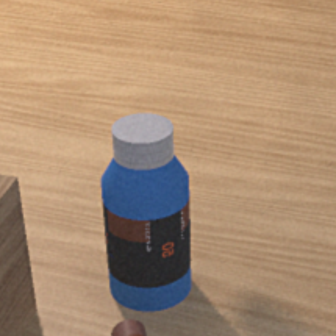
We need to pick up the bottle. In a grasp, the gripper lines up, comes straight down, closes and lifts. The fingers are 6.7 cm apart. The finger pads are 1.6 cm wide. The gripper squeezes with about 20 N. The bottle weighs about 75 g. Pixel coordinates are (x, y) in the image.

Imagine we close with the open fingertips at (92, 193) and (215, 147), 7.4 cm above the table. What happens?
It's held firmly, and lifts cleanly.
